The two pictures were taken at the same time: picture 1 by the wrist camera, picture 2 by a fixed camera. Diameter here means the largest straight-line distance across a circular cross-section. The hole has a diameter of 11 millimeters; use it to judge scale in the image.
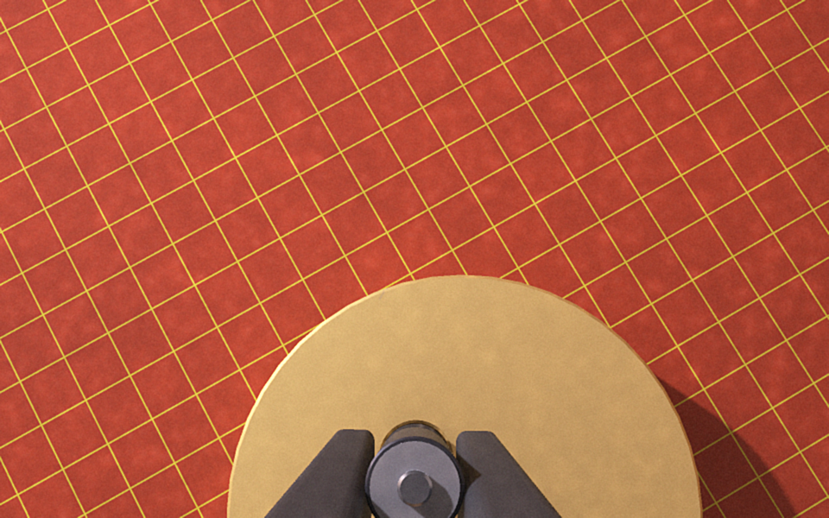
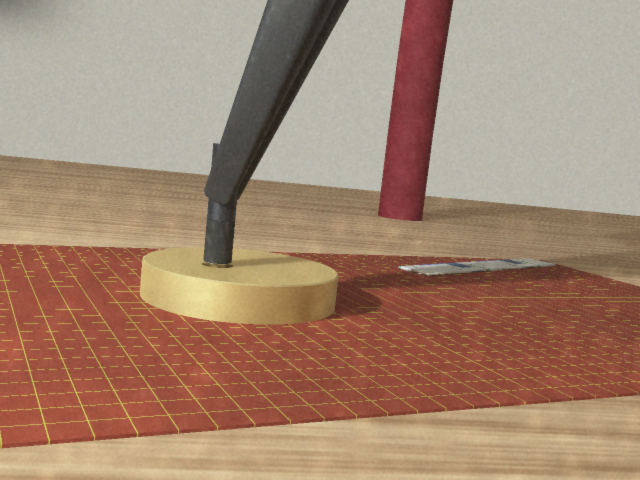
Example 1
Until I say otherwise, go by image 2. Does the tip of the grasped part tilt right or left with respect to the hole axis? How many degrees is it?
0°
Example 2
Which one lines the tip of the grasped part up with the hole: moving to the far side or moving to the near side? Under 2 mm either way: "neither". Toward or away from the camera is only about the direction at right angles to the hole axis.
neither
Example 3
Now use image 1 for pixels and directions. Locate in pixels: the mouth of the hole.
(416, 458)
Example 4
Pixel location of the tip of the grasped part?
(415, 457)
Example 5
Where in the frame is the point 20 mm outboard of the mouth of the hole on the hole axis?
(416, 468)
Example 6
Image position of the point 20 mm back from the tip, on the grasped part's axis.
(414, 468)
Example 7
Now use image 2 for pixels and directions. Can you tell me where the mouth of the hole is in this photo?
(217, 264)
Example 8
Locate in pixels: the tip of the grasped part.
(217, 261)
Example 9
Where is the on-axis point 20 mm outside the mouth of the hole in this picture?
(222, 211)
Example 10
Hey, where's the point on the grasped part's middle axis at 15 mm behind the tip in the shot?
(220, 222)
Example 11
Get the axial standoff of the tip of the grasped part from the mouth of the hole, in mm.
1.1 mm
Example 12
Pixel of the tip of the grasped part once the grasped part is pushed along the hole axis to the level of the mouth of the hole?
(217, 264)
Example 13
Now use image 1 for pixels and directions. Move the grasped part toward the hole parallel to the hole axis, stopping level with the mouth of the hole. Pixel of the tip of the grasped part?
(415, 457)
